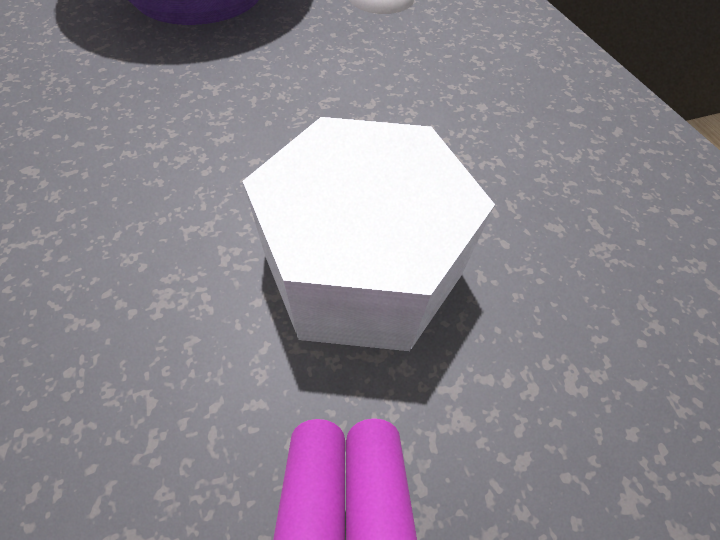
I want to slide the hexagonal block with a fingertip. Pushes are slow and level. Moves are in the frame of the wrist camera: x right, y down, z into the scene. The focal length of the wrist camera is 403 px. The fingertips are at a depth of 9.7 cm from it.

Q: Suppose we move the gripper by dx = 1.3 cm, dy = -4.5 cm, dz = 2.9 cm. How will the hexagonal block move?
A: It slides, and turns counterclockwise by about 10° (seen from above).
